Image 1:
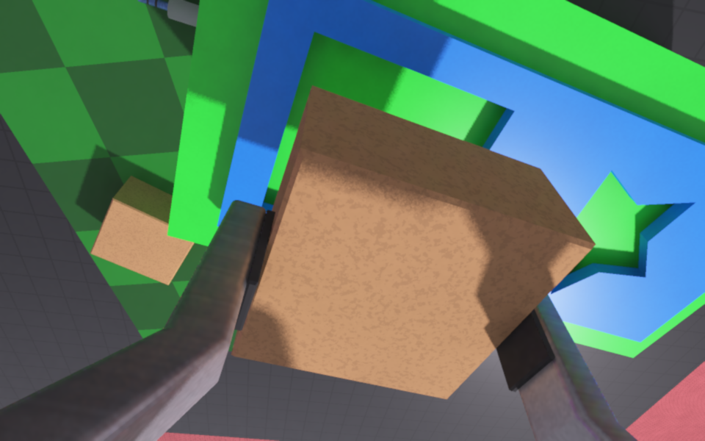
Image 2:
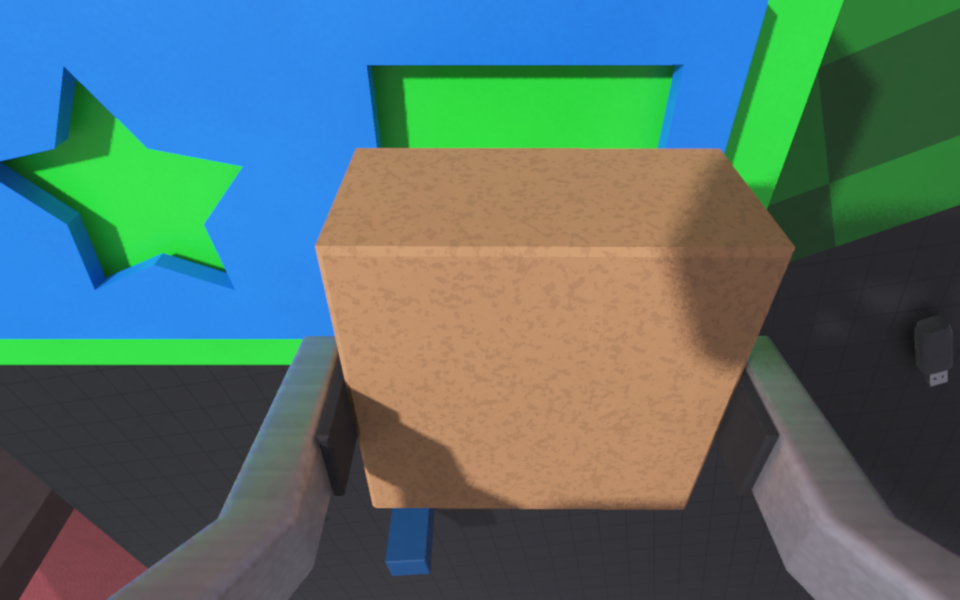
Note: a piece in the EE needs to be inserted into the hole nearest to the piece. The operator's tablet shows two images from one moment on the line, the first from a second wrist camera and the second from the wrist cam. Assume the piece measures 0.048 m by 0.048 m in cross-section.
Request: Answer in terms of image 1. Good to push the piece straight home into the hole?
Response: Yes. It's lined up and straight, so push it straight in.
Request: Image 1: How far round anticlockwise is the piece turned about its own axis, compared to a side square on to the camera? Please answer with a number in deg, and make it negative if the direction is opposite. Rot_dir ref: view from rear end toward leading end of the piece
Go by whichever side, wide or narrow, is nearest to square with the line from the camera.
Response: -28.5
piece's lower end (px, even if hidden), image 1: [383, 222]
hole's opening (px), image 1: [377, 164]
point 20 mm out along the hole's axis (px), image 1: [381, 207]
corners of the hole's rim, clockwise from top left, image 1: [314, 31], [514, 111], [420, 257], [260, 210]
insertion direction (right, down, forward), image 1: [-0.01, -0.61, 0.80]
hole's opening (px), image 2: [518, 204]
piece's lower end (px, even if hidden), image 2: [527, 288]
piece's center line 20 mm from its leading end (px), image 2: [536, 380]
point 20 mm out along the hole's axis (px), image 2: [524, 264]
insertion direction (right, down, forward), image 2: [0.00, -0.63, 0.77]
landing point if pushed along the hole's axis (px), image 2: [519, 205]
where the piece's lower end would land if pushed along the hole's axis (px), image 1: [377, 163]
